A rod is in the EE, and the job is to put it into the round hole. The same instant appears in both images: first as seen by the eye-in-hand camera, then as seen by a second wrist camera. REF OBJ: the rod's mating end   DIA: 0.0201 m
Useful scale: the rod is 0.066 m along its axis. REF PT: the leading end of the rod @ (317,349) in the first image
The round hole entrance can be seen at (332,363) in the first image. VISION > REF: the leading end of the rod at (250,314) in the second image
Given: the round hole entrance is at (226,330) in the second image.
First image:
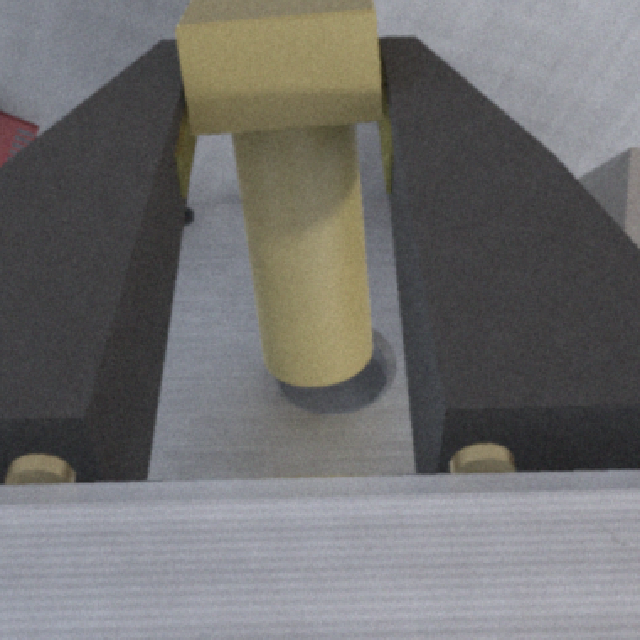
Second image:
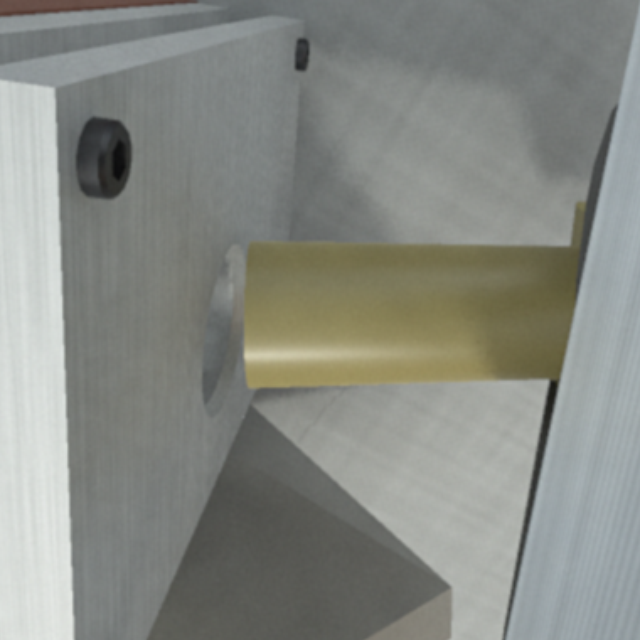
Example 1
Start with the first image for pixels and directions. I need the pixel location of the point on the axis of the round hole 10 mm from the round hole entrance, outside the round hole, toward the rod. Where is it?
(331,323)

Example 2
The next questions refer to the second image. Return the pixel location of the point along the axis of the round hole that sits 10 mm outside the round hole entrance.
(300,338)

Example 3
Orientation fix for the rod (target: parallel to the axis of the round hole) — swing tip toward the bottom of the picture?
No

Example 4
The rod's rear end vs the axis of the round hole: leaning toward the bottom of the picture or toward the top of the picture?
Up

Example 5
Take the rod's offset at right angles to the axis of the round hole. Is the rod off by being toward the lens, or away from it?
Toward the lens, 1 mm.

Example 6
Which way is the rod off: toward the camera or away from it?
Toward the camera, 1 mm.

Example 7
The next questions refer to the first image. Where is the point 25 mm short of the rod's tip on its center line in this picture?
(305,231)

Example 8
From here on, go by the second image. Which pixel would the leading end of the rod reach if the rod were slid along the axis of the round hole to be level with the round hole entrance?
(228,311)

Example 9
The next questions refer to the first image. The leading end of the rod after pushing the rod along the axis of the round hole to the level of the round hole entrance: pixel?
(318,361)

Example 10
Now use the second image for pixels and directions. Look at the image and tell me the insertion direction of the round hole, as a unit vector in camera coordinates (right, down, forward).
[-0.98, -0.12, -0.13]

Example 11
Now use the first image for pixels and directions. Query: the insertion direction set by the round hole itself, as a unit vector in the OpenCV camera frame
[0.00, 0.84, 0.54]

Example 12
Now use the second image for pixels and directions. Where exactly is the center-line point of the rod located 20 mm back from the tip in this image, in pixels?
(396,313)

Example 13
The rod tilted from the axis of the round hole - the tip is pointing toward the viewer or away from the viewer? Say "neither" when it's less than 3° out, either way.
Toward

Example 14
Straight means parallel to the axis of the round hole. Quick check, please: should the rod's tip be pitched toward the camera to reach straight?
No
